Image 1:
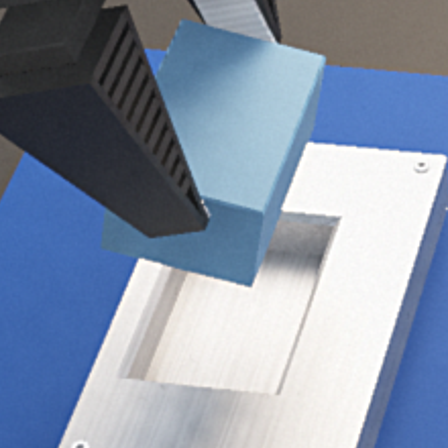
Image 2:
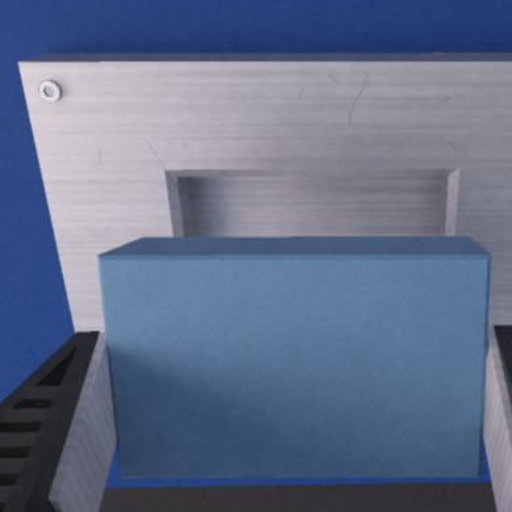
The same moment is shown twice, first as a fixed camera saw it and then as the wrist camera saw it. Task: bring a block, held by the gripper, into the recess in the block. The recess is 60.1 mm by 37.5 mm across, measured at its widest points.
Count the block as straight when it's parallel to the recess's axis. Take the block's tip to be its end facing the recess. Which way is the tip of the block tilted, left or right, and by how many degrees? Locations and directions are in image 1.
Left, 12 degrees
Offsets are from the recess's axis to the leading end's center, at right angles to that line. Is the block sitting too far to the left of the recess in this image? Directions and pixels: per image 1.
Yes
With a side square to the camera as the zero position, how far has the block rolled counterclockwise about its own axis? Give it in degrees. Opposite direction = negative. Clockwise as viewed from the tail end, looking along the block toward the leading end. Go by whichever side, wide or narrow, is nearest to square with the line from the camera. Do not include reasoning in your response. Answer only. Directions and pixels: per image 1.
-10
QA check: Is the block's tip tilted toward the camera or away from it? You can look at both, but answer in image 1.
The tip is tilted 4° away from the camera.
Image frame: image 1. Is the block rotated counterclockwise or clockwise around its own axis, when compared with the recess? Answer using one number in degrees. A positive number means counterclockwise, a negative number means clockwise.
0
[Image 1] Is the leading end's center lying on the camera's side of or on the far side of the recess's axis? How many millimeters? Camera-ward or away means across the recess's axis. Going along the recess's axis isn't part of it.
far side, 0.5 mm
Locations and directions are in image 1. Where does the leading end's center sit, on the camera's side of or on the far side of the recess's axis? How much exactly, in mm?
far side, 0.5 mm
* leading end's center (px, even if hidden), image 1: (210, 188)
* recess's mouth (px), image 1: (232, 294)
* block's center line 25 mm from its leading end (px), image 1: (221, 112)
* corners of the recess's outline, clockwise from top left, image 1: (193, 206), (333, 220), (274, 388), (125, 372)
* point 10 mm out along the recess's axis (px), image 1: (228, 265)
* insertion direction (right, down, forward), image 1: [0.02, 0.76, 0.65]
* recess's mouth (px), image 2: (315, 258)
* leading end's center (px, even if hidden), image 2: (309, 333)
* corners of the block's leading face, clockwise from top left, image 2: (148, 240), (465, 239), (458, 420), (163, 420)
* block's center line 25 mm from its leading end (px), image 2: (297, 371)
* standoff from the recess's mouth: 35.7 mm
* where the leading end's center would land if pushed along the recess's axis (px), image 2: (315, 264)
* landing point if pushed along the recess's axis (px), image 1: (227, 293)
